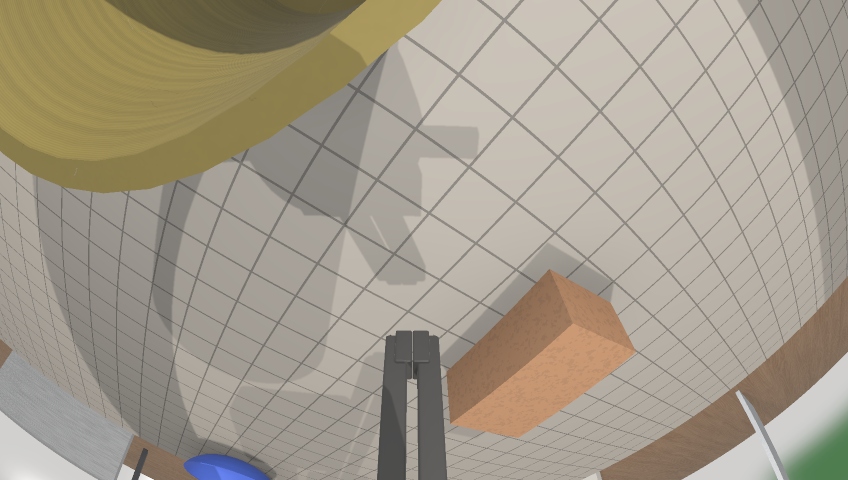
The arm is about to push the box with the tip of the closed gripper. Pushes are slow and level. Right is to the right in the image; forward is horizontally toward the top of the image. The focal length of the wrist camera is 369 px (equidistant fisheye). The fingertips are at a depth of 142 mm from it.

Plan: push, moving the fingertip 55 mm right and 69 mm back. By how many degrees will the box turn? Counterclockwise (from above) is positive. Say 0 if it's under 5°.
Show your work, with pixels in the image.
The push goes from [412, 340] to [515, 416].
In the image, it goes mostly right.
The center of mass is at [533, 365]. Projected to the push's height, it's at [538, 382].
The push's line passes below the center of mass.
Pushing right, below the center of mass, turns it counterclockwise.
Answer: 46

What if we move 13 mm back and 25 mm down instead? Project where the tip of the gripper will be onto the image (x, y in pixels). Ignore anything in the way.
[413, 318]

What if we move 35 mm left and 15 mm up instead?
[317, 369]
